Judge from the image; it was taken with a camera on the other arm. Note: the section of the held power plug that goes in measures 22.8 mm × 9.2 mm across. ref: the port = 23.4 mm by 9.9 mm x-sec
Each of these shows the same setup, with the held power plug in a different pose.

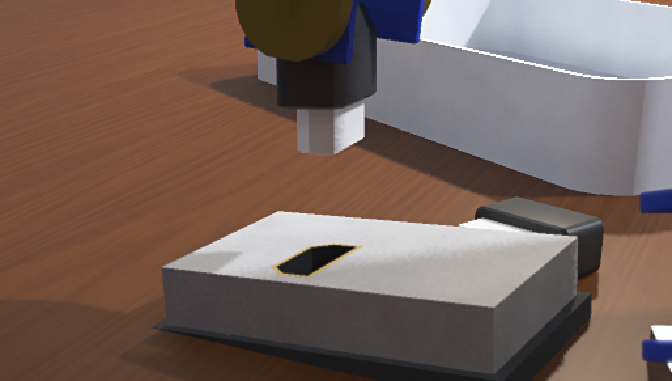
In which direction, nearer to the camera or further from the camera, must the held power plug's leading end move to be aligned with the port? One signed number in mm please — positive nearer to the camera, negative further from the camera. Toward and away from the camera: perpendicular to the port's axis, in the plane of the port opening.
3.9
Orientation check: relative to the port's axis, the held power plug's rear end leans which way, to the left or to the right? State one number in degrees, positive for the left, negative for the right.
-2
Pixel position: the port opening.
(313, 259)
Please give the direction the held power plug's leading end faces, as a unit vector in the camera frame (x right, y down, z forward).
[0.04, 0.96, 0.28]
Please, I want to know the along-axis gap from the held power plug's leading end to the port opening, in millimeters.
24.2 mm

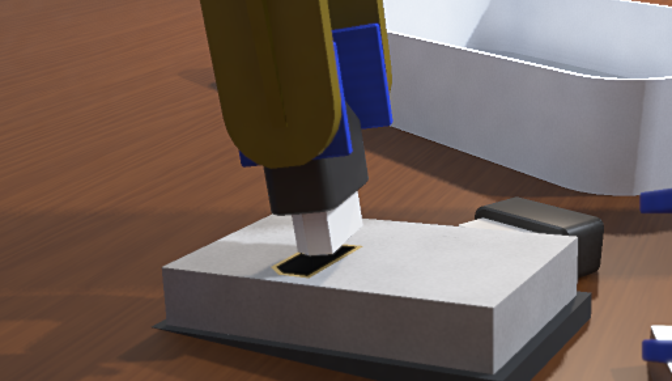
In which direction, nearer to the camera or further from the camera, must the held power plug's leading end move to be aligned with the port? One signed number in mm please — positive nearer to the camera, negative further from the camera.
2.3
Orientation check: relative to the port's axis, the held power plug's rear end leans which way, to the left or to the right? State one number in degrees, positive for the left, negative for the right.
6
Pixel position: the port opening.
(313, 259)
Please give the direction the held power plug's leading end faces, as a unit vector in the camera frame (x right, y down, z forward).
[0.18, 0.95, 0.27]
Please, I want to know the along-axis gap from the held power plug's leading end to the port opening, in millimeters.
3.2 mm

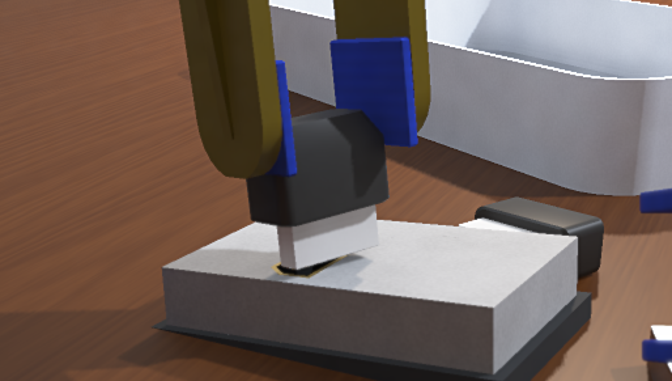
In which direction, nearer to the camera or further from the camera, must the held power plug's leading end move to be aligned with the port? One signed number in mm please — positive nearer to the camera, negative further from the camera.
-3.7
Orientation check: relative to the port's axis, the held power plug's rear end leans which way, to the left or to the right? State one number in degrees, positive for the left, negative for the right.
3
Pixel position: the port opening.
(313, 259)
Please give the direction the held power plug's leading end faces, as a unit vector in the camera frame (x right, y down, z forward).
[0.12, 0.95, 0.27]
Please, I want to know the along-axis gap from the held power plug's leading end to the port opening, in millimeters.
1.9 mm

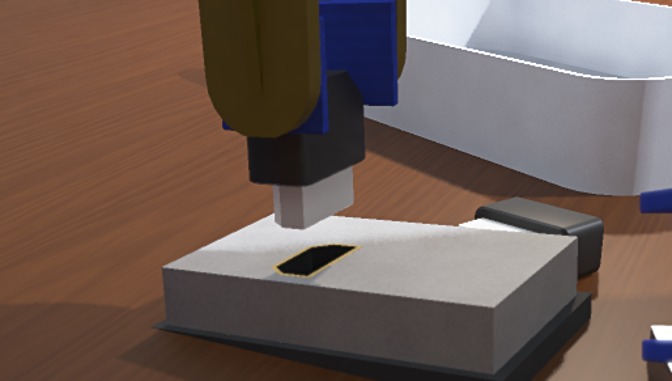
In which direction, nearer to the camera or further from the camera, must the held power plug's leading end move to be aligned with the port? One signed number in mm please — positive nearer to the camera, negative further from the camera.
0.0
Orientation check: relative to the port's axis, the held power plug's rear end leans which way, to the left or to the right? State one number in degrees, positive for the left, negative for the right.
0
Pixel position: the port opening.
(313, 259)
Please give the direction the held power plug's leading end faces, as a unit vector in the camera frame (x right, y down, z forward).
[0.07, 0.95, 0.32]
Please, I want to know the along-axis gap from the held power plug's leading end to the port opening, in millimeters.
10.0 mm

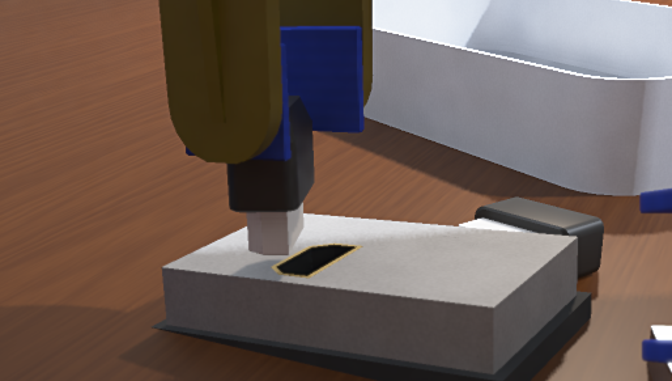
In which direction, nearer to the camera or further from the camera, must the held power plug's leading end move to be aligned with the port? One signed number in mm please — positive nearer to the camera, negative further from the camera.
-3.0
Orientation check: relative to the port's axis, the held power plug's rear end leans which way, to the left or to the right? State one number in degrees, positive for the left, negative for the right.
-1
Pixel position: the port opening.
(313, 259)
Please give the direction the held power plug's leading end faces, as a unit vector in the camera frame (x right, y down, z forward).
[0.06, 0.95, 0.30]
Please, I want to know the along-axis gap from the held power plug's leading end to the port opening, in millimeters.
5.4 mm

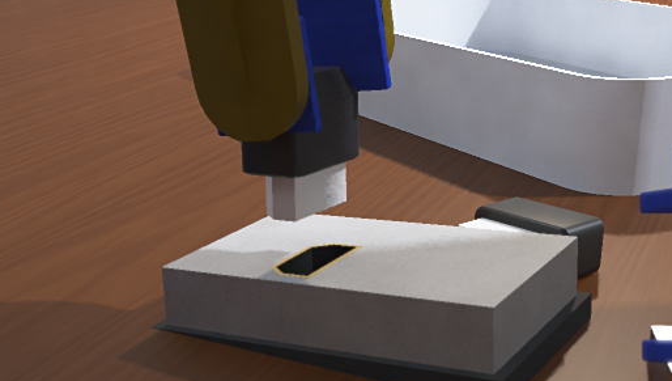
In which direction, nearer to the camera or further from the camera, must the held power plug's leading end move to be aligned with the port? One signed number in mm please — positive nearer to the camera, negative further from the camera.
0.9
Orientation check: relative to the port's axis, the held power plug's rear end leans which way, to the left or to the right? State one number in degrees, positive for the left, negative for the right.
-1
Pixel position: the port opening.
(313, 259)
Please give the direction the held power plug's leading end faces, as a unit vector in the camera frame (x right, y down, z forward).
[0.04, 0.96, 0.28]
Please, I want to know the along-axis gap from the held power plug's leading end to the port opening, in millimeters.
11.0 mm
